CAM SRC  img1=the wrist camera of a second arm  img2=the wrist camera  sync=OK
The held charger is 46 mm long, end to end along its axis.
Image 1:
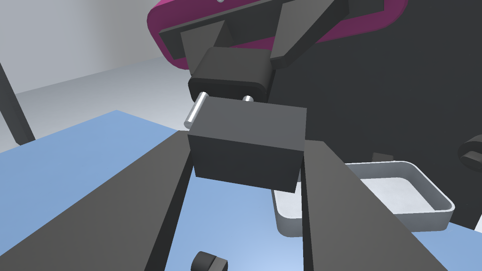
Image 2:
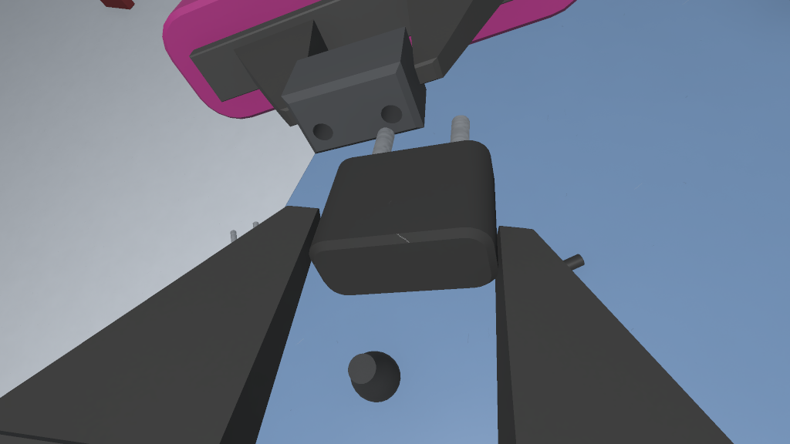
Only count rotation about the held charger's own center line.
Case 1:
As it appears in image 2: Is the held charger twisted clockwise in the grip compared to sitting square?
No
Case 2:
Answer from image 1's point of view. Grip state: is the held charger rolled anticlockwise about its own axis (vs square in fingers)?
No
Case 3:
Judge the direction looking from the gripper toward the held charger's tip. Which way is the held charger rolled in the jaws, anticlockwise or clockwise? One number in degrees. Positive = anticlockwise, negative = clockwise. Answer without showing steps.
15.9
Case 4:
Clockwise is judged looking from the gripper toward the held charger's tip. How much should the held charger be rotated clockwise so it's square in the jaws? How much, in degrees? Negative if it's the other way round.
15.9
